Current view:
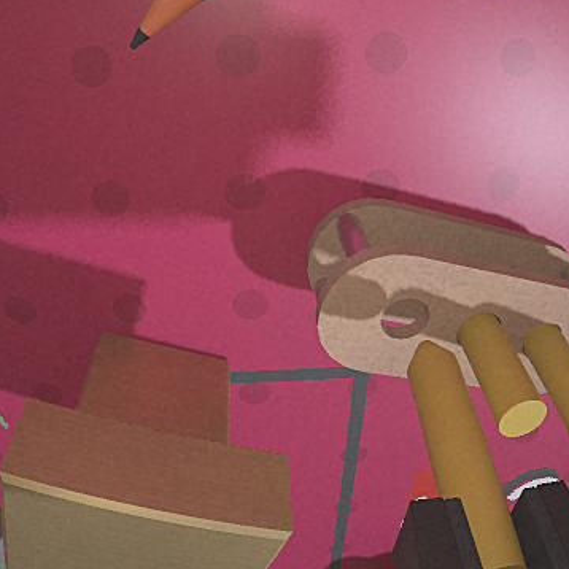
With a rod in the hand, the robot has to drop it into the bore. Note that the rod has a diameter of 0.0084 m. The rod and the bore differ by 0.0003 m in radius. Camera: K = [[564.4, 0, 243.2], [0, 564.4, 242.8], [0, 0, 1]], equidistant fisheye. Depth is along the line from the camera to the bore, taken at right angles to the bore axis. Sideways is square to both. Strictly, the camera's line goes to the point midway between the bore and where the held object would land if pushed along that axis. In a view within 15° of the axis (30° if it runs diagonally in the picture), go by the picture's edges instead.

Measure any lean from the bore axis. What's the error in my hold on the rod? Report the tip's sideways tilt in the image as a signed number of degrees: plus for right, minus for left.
2°
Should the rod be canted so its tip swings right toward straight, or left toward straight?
Left
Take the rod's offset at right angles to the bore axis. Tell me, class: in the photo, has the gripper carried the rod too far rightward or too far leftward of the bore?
It has carried it too far rightward.
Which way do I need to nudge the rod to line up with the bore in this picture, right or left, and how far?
Left, 1.5 mm
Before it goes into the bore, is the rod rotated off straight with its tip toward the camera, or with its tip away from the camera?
It's rotated with its tip toward the camera.
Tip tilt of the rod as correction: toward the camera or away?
As correction, the tip should be tilted 4° away from the camera.
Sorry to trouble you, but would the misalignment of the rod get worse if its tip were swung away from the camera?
No
